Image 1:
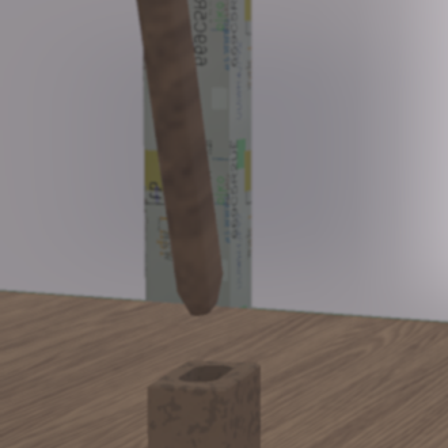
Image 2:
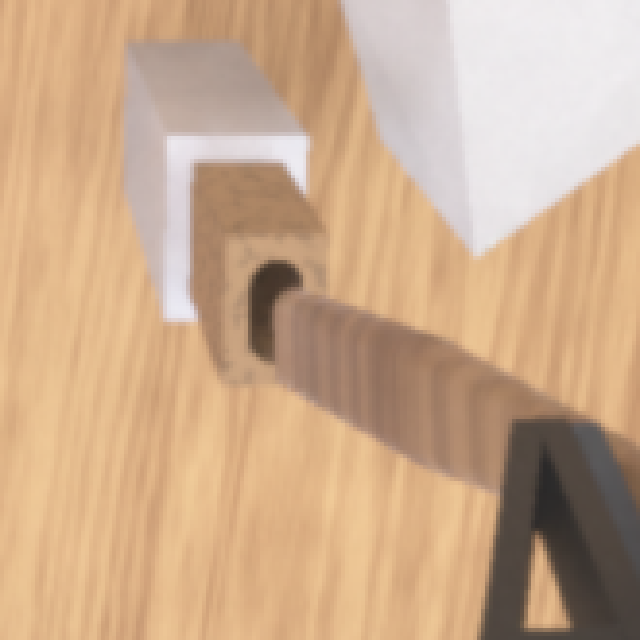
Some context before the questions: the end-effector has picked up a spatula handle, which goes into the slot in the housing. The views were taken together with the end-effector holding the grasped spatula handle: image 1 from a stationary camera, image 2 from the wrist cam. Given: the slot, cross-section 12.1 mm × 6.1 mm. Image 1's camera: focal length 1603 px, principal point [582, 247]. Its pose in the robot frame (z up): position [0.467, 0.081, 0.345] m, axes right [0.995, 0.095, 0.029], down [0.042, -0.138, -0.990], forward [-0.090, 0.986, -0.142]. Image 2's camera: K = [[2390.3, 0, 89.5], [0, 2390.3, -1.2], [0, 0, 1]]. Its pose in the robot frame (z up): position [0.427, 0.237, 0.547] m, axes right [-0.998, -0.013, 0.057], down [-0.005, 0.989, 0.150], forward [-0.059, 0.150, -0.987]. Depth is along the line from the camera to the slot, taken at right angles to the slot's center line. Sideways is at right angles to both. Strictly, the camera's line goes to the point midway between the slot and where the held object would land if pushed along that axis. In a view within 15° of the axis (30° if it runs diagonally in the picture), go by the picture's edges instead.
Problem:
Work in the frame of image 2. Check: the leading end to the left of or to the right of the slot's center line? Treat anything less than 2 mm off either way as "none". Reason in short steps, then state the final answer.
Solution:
Leading end at [290, 336], slot at [275, 311]
Gap along the axis ≈ 10.0 mm
Pushed straight in, it lands at [277, 310]
Its miss has a component of 2.4 px to the right
Scale that way ≈ 8.96 px/mm
Offset = 2.4 / 8.96 = 0.3 mm
Answer: none
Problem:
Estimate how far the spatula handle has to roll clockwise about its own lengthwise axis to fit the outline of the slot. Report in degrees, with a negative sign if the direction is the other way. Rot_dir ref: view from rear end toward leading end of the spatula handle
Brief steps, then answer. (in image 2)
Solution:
Across its leading end, its midline runs from [289, 306] to [291, 367]
Matched to the slot, that would run from [290, 305] to [290, 367]
So it's rolled about 1° anticlockwise
Answer: 1
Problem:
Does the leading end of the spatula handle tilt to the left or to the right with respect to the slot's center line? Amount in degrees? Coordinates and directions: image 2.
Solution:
left, 8 degrees
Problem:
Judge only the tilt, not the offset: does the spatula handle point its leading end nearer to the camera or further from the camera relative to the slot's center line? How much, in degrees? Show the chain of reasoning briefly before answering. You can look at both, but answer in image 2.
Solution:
Leading end at [290, 336]
50 mm back along its center line: [405, 389]
If it were straight, that would be at [371, 503]
The difference has a component of 83.3 px nearer to the camera
At about 10.96 px/mm, that's 83.3 / 10.96 = 7.6 mm
Its rear end leans asin(7.6 / 50) = 9° that way, so its leading end points further from the camera
Answer: further, 9 degrees
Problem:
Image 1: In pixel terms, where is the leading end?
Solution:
[203, 307]
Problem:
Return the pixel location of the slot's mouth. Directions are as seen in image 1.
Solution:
[205, 373]
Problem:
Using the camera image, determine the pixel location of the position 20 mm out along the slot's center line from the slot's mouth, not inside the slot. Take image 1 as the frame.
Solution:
[205, 241]
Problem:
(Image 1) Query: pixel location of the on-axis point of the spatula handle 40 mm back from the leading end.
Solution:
[168, 44]
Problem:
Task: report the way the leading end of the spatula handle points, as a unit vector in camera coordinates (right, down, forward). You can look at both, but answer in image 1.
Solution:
[0.05, 0.94, 0.33]
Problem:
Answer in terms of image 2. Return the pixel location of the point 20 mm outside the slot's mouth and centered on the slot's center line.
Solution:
[301, 365]
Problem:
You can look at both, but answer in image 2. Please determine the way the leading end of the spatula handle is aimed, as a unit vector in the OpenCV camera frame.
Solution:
[-0.12, 0.05, 0.99]
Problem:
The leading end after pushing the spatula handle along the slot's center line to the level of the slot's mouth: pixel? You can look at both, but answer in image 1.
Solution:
[204, 373]
